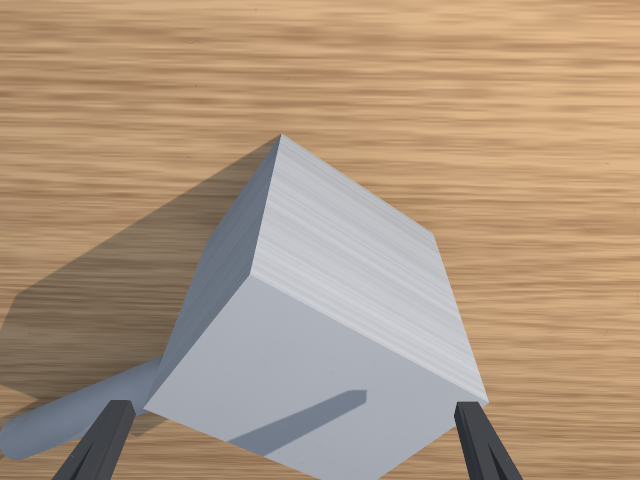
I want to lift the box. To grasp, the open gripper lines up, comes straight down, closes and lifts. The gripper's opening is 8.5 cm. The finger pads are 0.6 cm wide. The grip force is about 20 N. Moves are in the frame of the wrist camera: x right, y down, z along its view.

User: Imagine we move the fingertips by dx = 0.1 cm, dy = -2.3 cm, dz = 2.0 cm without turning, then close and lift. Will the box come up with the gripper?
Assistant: No.

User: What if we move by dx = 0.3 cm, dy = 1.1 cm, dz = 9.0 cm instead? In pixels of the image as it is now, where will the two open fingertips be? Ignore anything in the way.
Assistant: (218, 361) and (405, 362)

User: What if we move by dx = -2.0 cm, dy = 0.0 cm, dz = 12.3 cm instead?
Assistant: (187, 324) and (349, 324)

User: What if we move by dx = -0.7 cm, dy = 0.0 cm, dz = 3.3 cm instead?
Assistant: (150, 372) and (404, 373)

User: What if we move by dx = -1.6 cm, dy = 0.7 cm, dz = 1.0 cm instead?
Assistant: (90, 420) and (387, 422)
